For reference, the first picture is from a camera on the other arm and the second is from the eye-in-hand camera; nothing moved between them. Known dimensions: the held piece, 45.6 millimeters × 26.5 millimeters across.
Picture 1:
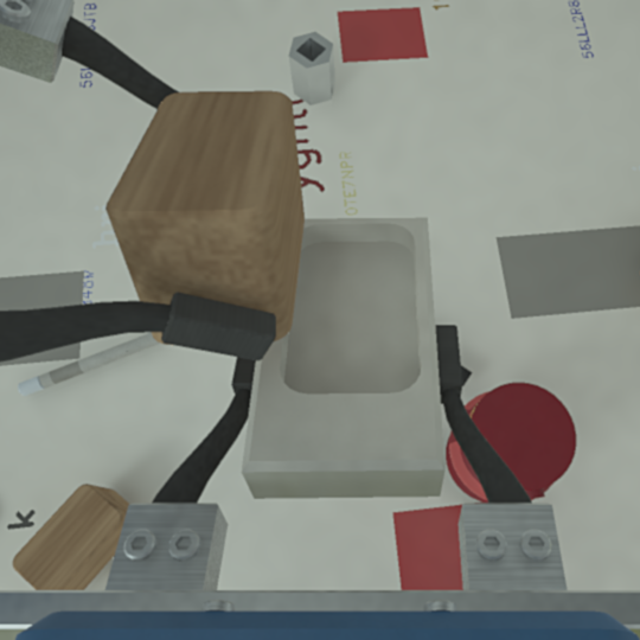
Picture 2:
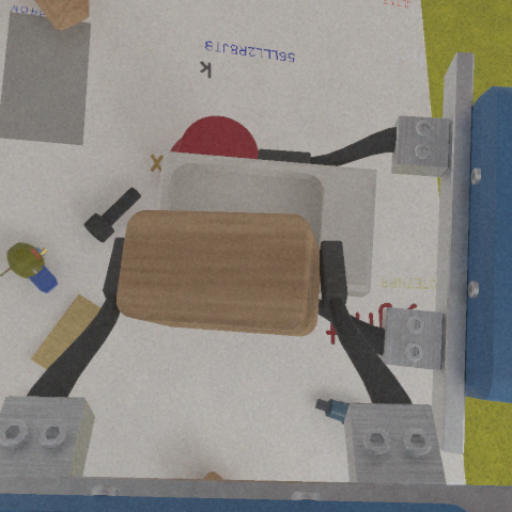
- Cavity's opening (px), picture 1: (352, 300)
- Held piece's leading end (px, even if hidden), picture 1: (236, 270)
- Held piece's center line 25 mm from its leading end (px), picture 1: (214, 164)
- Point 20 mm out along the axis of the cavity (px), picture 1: (347, 239)
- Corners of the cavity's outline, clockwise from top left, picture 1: (295, 224), (413, 223), (422, 392), (277, 394)
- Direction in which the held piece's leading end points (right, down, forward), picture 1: [0.00, 0.72, 0.69]
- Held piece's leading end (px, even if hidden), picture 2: (238, 284)
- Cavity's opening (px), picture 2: (243, 213)
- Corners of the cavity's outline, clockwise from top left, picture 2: (172, 161), (325, 174), (318, 268), (159, 253)
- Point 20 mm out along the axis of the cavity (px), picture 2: (241, 195)
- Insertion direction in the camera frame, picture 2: [0.02, 0.23, 0.97]
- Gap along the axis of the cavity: 12.4 mm
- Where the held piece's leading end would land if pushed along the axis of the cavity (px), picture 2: (240, 289)
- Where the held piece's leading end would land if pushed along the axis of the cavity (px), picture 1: (247, 306)

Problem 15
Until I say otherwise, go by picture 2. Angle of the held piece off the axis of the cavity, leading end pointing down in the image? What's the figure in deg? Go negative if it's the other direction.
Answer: +1

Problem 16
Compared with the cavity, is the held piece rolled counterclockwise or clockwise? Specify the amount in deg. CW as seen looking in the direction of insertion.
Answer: Counterclockwise, 1 deg

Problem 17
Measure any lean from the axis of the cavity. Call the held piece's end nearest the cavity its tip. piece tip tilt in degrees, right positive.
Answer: 10

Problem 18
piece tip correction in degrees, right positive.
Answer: -10

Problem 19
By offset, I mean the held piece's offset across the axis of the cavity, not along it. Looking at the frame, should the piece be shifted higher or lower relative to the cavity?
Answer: Higher

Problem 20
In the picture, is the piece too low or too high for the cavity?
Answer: It's too low in the picture.

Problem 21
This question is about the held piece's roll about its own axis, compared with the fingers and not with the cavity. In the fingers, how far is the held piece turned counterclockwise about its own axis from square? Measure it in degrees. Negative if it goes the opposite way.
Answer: -4

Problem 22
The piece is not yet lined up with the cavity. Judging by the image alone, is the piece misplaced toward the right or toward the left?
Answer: Toward the left

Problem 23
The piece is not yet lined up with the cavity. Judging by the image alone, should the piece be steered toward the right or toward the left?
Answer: Toward the right

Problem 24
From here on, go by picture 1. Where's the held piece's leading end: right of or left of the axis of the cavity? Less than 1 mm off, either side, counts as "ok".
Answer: Left

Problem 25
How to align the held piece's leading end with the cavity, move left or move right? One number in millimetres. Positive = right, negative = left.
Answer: +23.7

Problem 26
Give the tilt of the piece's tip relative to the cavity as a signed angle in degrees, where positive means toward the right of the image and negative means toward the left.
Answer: -2°

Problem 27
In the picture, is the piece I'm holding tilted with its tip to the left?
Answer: Yes
